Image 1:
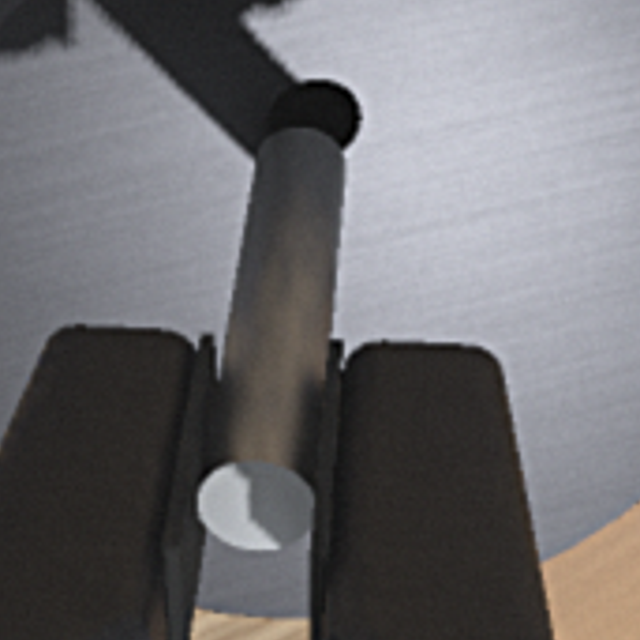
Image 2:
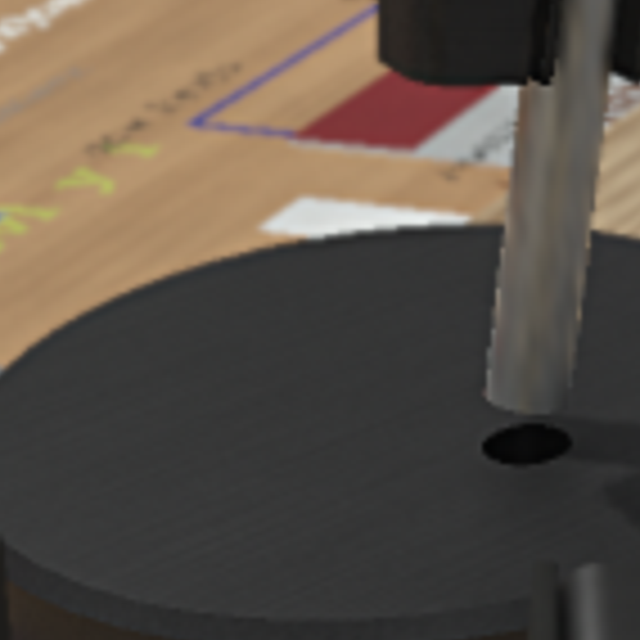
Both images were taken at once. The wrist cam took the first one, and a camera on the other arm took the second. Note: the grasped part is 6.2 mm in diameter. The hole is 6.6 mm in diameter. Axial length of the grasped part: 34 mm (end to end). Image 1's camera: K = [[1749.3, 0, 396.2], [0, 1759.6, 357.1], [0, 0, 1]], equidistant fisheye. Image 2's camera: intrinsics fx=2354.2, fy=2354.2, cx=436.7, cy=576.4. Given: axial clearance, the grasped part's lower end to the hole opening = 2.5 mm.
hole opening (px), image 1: [314, 121]
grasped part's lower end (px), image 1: [300, 167]
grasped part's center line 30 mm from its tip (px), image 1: [263, 456]
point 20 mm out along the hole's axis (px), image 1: [364, 285]
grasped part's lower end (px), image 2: [527, 398]
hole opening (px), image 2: [526, 444]
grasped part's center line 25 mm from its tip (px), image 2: [568, 59]
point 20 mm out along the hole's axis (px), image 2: [507, 186]
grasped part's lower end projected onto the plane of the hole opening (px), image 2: [529, 429]
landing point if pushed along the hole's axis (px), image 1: [295, 148]

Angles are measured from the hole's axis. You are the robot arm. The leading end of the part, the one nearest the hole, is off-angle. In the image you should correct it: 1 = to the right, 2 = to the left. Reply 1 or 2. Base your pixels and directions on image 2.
1

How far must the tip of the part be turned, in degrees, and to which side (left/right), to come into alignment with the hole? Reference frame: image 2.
11 degrees, right

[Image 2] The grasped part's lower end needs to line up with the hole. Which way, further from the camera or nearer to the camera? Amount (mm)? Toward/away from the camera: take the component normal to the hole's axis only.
nearer, 2.4 mm

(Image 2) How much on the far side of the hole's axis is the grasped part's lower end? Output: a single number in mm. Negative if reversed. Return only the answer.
2.4

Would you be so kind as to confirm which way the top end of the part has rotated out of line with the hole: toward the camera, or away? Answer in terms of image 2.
Away

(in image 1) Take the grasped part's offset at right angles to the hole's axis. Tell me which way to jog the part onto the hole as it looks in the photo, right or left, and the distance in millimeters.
Right, 1.8 millimeters

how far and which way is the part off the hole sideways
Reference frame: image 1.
1.8 mm left
